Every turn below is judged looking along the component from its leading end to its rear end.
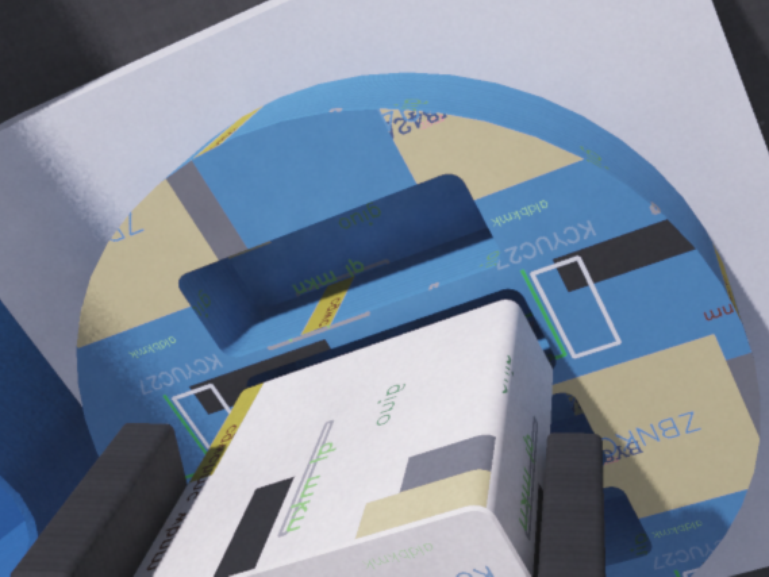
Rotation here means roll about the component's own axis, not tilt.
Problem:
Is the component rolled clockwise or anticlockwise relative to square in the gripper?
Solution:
Clockwise

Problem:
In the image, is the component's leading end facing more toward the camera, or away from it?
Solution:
Away
